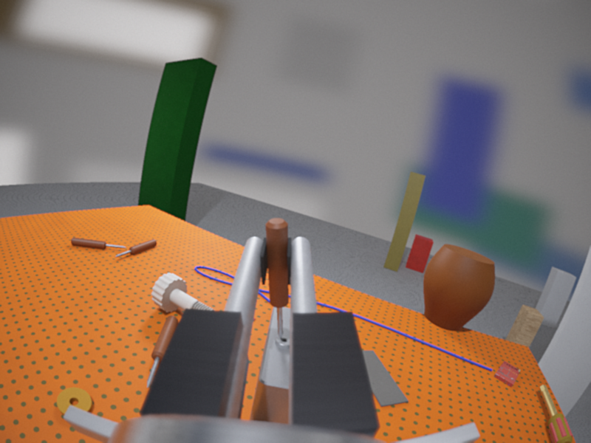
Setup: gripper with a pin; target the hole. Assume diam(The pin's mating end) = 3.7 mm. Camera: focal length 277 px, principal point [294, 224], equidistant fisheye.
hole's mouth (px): [284, 340]
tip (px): [280, 338]
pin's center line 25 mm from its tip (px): [279, 313]
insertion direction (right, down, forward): [-0.22, 0.95, 0.21]
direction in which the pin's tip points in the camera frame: [0.00, 0.92, 0.39]
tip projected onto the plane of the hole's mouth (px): [280, 339]

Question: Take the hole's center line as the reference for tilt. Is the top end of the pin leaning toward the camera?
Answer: Yes
